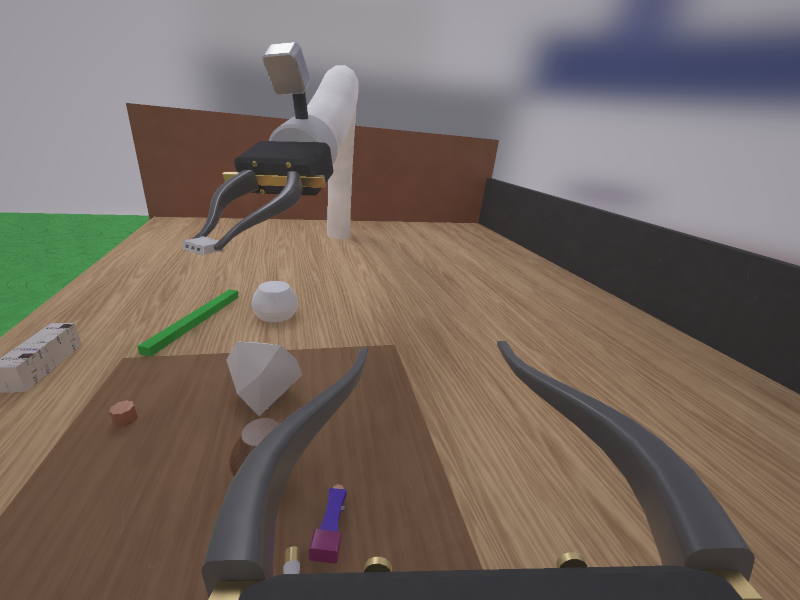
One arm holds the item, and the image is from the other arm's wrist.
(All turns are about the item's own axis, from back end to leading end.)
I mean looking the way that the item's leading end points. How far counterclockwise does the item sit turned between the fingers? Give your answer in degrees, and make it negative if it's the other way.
12
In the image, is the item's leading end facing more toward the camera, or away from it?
Toward
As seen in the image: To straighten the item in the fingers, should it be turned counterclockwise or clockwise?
Counterclockwise
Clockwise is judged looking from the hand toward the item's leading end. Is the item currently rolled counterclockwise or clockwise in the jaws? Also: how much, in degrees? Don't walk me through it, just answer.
12 degrees counterclockwise
